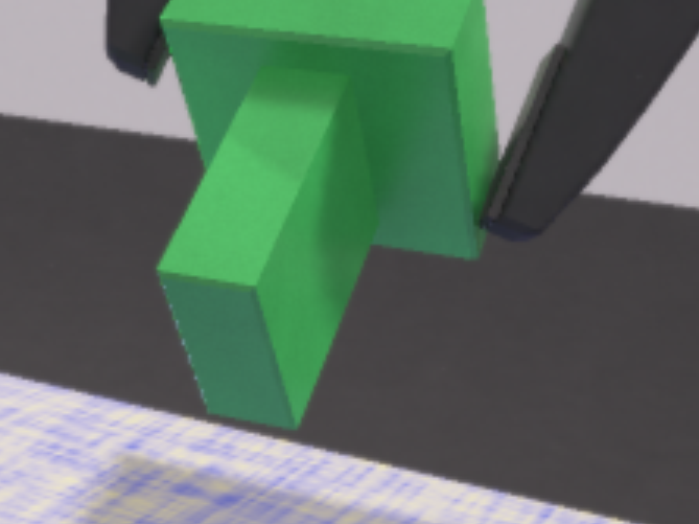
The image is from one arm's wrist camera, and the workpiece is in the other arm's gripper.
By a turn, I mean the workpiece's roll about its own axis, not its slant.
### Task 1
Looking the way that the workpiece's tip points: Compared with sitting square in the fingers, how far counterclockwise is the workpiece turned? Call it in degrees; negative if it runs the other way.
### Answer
-25

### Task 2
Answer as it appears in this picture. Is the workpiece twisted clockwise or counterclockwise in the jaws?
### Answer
Counterclockwise
